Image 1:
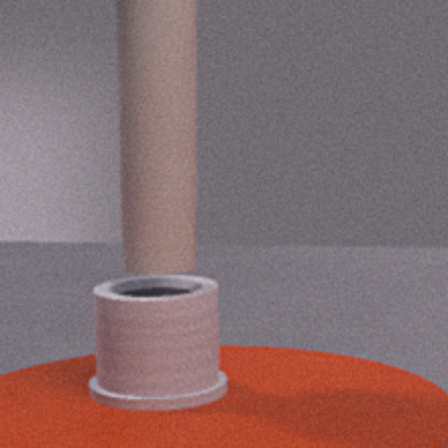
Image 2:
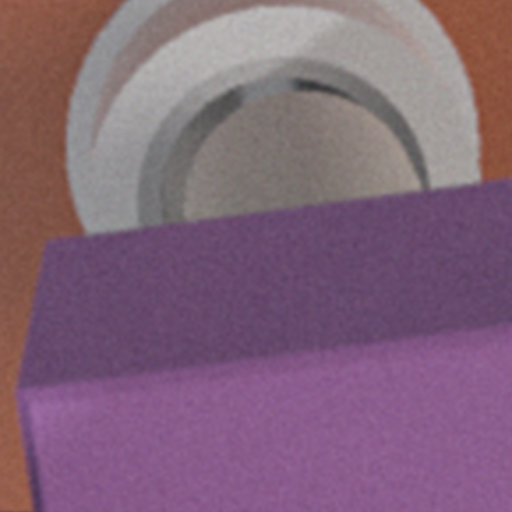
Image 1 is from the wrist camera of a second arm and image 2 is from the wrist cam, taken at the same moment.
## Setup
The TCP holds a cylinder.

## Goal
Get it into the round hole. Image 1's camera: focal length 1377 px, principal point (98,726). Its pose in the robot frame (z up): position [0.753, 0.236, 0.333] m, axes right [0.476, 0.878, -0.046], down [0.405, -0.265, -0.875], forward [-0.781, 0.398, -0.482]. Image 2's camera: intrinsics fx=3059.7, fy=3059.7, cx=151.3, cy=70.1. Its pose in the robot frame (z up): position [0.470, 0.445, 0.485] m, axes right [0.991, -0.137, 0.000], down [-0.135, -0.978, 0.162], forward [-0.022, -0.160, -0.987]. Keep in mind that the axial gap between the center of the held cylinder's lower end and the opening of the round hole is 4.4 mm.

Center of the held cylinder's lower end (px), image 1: (159,267)
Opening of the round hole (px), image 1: (155,287)
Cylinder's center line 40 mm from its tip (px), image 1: (157,71)
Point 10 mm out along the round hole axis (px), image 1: (154,241)
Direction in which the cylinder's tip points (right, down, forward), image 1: [0.03, 0.88, 0.47]
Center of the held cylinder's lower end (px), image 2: (301,206)
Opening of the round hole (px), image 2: (283,201)
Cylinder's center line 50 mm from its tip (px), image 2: (340,379)
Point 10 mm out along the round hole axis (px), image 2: (290,231)
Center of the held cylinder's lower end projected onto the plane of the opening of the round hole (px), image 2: (298,194)
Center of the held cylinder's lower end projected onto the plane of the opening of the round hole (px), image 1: (159,287)
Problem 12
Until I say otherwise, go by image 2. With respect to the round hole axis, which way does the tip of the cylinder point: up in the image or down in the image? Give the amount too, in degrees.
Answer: Down, 1°
